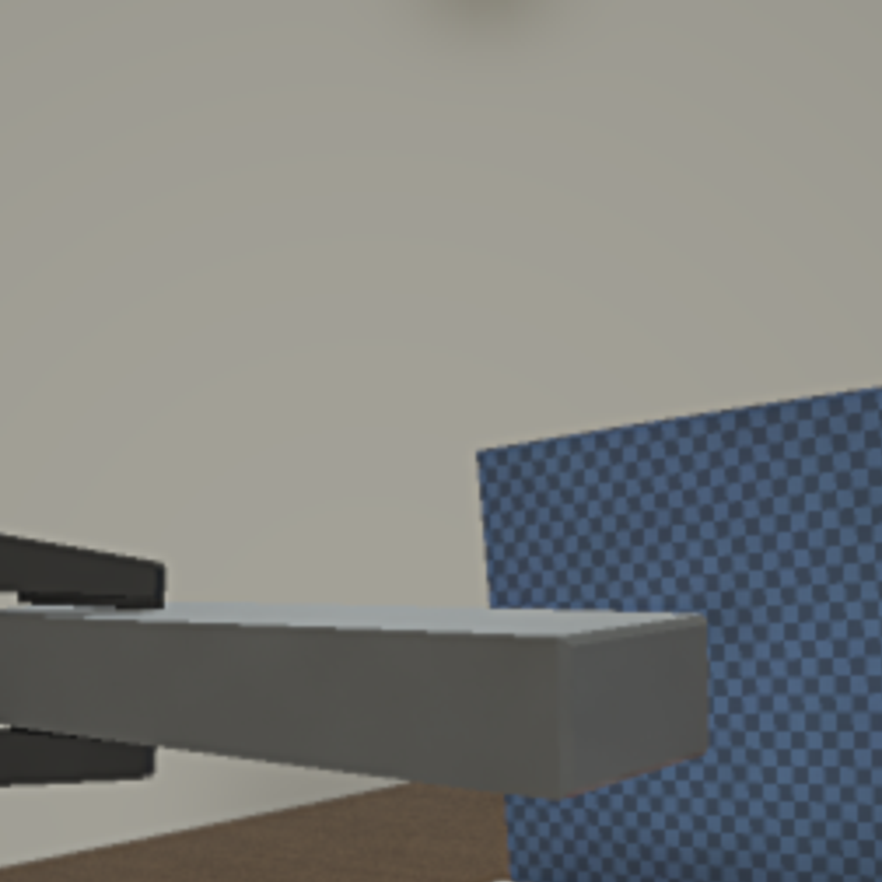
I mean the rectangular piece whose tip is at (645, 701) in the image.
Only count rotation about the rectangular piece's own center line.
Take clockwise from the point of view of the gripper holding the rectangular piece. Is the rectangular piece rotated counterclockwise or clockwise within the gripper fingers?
Clockwise
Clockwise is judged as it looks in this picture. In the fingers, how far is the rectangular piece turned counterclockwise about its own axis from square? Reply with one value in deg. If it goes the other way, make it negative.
8
